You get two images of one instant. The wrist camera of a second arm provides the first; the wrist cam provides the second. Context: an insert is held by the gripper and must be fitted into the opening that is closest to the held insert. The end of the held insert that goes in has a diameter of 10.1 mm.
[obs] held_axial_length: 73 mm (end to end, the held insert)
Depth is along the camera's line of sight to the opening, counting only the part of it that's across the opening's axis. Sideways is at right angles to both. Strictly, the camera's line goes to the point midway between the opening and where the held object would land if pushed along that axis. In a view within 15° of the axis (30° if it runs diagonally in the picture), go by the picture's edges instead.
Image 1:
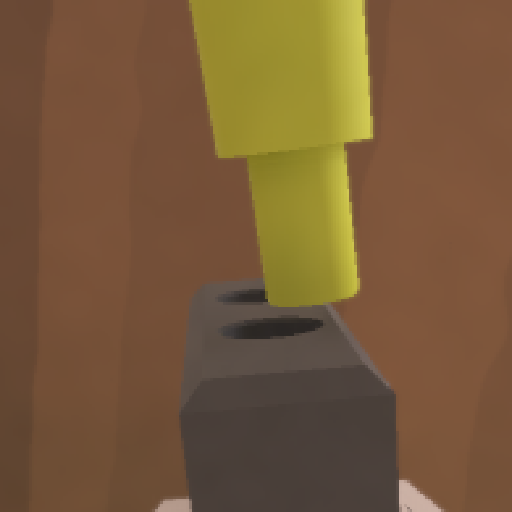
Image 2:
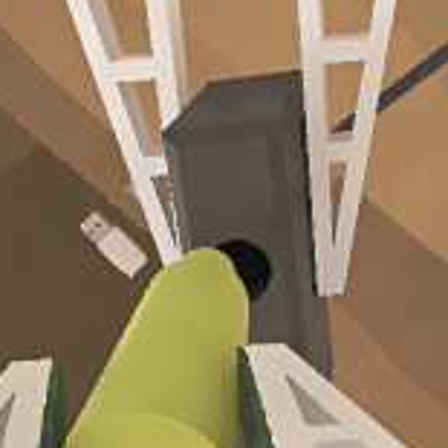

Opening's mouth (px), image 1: (270, 327)
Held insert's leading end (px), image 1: (313, 297)
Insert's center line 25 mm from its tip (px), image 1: (281, 42)
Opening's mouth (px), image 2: (238, 272)
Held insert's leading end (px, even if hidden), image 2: (206, 276)
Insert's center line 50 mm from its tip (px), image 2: (169, 401)
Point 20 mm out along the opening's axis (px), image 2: (222, 314)
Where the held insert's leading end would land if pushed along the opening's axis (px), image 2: (209, 270)
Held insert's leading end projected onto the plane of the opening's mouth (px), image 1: (315, 324)
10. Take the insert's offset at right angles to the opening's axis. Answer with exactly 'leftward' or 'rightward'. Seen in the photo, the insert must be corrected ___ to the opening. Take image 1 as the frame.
leftward
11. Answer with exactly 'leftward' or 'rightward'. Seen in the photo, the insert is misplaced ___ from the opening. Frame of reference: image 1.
rightward
